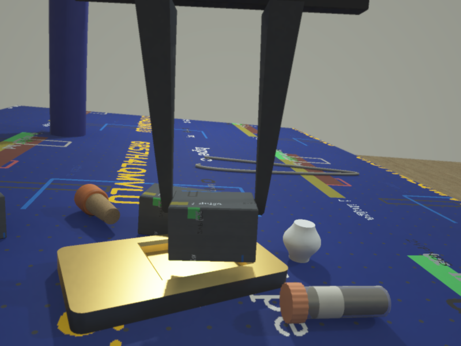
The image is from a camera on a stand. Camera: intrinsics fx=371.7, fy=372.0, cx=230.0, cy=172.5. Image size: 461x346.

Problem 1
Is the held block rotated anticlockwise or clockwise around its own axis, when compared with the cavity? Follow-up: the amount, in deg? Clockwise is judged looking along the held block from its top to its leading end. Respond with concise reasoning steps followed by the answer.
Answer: Across its leading end, its midline runs from [173, 248] to [251, 249]
Matched to the cavity, that would run from [175, 255] to [245, 242]
So it's rolled about 28° clockwise
=> Clockwise, 28°

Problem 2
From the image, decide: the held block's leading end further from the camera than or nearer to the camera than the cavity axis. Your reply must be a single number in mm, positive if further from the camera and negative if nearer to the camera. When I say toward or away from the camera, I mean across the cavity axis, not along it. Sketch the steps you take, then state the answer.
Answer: Leading end at [212, 248], cavity at [194, 252]
Gap along the axis ≈ 9.5 mm
Pushed straight in, it lands at [210, 265]
Its miss has a component of 11.3 px nearer to the camera
Scale that way ≈ 0.89 px/mm
Offset = 11.3 / 0.89 = 12.7 mm
=> -12.7

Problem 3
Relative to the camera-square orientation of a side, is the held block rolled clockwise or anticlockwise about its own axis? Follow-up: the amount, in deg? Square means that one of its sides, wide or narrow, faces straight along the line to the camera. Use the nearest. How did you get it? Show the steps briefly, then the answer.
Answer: Across its leading end, its midline runs from [173, 248] to [251, 249]
Square to the camera, that would run from [173, 248] to [251, 249]
So it's rolled about 0°
=> 0°

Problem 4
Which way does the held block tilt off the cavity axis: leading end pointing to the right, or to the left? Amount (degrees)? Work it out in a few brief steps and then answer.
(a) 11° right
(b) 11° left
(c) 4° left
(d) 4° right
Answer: Leading end at [212, 248]
20 mm back along its center line: [213, 211]
If it were straight, that would be at [216, 212]
The difference has a component of 2.5 px to the left
At about 1.98 px/mm, that's 2.5 / 1.98 = 1.3 mm
Its top leans asin(1.3 / 20) = 4° that way, so its leading end points to the right
=> d

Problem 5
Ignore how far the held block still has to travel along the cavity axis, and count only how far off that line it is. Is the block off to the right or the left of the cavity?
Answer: It's off to the right.

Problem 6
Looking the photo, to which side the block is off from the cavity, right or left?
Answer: Right

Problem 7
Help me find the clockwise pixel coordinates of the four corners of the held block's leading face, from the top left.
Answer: [176, 237], [248, 238], [254, 262], [169, 260]

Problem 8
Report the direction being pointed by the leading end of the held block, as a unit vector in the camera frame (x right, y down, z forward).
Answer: [-0.04, 0.98, 0.20]

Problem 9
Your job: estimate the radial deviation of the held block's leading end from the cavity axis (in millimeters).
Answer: 15.8 mm
